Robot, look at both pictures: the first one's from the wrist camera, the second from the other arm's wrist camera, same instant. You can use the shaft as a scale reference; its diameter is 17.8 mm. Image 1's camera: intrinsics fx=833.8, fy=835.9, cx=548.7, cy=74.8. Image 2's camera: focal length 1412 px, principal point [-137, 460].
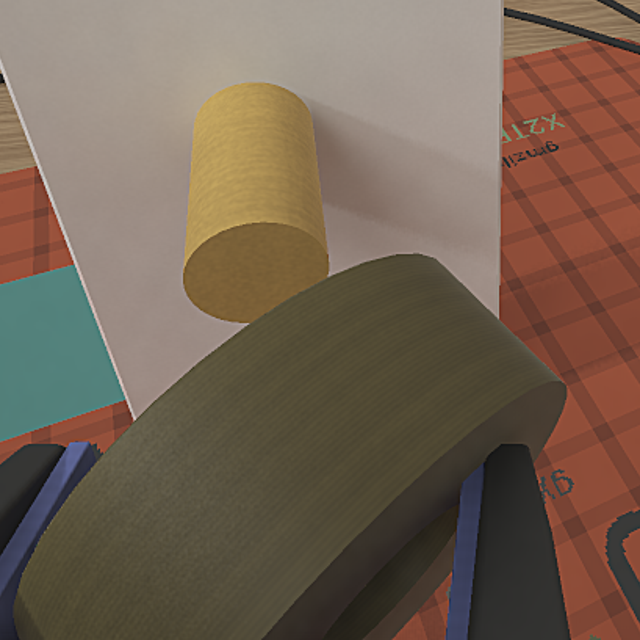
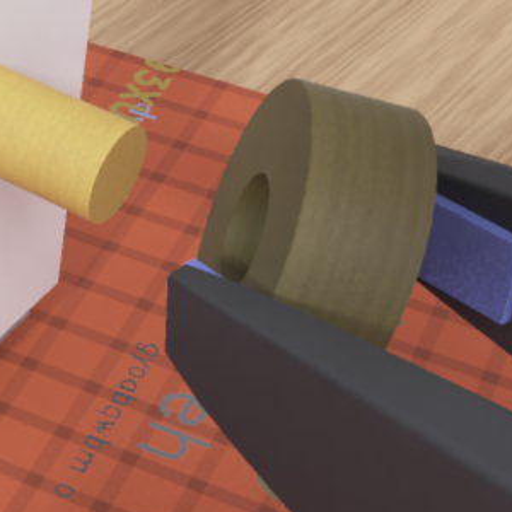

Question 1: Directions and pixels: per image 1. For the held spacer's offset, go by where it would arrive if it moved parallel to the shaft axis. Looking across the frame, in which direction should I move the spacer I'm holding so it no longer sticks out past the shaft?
To the left.
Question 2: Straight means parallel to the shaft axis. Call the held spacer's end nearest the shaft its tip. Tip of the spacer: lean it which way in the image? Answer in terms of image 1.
Right
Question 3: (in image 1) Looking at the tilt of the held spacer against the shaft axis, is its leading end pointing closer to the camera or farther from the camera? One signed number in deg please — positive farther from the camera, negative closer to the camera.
-10
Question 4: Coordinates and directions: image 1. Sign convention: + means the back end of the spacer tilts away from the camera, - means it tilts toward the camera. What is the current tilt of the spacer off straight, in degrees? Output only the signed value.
+10
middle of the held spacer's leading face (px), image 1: [271, 440]
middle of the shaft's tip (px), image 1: [258, 274]
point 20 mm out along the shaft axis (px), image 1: [261, 407]
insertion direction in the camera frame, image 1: [-0.29, -0.54, 0.79]
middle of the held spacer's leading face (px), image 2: [243, 233]
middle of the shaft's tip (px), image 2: [118, 175]
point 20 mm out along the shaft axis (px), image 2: [221, 223]
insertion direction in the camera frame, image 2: [-0.77, -0.47, 0.42]
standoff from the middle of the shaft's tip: 24 mm
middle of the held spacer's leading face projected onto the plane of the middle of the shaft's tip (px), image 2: [120, 176]
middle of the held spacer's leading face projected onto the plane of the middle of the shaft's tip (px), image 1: [266, 277]
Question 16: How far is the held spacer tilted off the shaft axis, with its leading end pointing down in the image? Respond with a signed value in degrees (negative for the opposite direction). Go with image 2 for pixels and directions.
10
